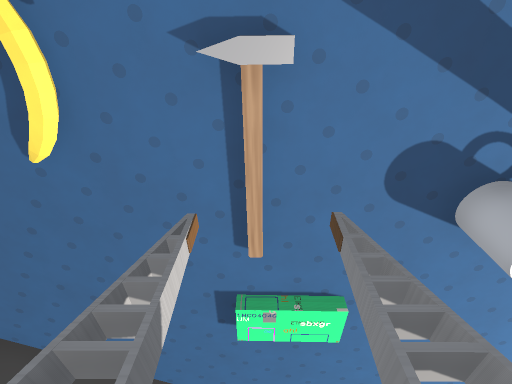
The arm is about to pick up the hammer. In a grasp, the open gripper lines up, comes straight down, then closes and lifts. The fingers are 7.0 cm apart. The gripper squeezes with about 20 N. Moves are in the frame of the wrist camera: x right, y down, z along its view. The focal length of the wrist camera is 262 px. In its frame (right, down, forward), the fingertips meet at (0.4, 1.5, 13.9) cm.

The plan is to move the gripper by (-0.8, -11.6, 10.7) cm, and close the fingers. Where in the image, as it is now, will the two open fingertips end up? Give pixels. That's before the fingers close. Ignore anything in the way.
(214, 84) and (288, 82)

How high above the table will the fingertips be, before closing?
0.8 cm

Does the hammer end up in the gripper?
Yes.
